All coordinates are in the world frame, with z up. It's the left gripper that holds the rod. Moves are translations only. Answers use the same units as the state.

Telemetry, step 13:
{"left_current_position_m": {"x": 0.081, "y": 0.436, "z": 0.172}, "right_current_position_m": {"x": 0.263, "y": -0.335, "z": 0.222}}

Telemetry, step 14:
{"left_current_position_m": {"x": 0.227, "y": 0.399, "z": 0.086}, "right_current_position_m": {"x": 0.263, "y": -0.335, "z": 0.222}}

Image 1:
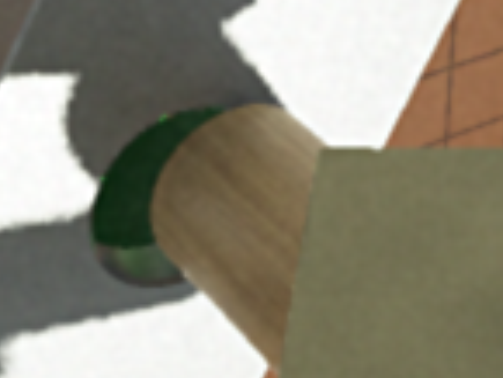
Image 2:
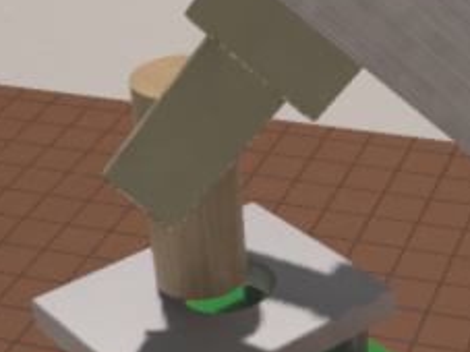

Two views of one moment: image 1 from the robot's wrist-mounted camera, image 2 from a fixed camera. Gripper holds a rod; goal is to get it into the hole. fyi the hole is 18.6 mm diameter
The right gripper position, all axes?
{"x": 0.263, "y": -0.335, "z": 0.222}
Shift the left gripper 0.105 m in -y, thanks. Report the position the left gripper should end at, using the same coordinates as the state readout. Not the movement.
{"x": 0.227, "y": 0.294, "z": 0.086}
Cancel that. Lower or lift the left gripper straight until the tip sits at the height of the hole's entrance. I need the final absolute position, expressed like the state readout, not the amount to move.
{"x": 0.227, "y": 0.399, "z": 0.085}
